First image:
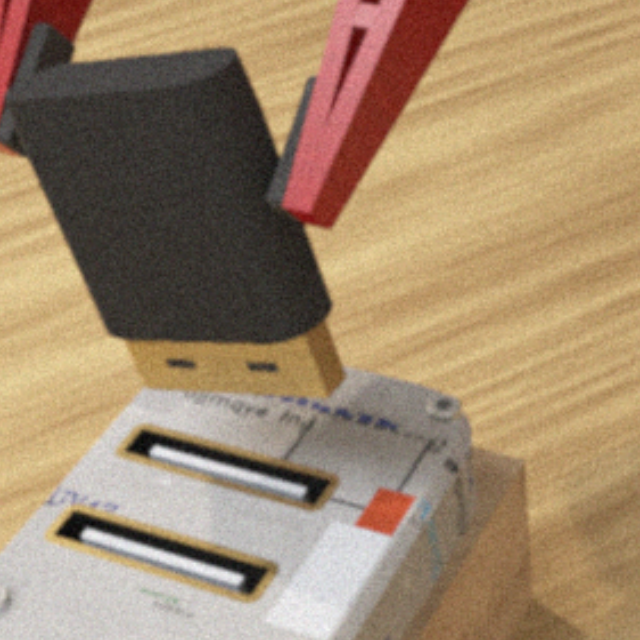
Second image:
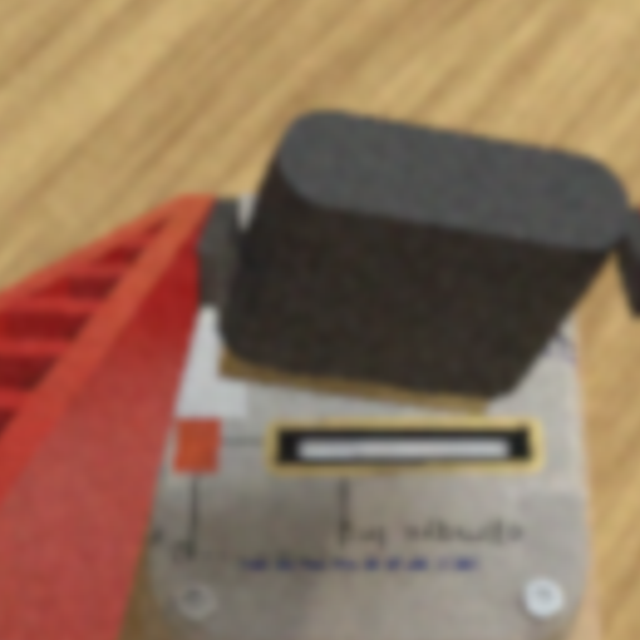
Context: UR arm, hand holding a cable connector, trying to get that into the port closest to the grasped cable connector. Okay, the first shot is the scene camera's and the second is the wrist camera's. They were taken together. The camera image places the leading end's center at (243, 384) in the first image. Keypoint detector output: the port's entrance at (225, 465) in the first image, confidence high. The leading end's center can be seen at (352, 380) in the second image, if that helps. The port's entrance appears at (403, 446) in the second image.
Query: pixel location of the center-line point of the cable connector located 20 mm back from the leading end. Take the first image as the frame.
(184, 239)
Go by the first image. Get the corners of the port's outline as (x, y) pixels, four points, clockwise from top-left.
(142, 428), (333, 480), (315, 505), (122, 451)
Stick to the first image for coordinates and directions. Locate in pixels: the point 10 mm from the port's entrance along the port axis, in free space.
(212, 407)
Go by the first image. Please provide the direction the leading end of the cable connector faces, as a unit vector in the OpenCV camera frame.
[0.28, 0.80, 0.53]
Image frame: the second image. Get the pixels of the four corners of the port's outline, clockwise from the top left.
(275, 427), (531, 425), (533, 463), (274, 466)
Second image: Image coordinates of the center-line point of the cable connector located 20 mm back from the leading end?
(400, 289)
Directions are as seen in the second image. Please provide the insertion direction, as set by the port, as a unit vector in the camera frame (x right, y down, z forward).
[0.00, 0.58, 0.81]
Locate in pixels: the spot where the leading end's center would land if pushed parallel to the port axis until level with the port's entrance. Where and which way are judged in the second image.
(355, 448)
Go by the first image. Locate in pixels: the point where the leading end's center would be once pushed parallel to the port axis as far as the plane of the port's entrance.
(262, 474)
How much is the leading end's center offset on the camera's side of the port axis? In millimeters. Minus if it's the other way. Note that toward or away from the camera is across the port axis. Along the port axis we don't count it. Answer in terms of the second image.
0.1
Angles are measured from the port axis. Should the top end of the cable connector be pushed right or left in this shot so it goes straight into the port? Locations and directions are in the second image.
Left.
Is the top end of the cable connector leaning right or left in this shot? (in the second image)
Right.
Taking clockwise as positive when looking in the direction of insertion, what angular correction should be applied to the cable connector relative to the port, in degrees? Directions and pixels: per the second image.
-2.0°
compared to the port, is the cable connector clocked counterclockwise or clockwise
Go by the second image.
clockwise
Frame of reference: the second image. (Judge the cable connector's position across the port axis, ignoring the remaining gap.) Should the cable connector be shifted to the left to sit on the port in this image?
No
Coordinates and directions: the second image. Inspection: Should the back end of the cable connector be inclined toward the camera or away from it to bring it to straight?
The back end should be inclined 4.2° away from the camera.
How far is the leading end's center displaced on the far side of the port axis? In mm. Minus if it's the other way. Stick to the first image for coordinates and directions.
-3.2
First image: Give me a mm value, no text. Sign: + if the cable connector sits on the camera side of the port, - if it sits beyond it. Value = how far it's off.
3.2
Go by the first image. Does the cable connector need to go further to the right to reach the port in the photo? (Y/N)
N
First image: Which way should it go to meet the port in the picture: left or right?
Left
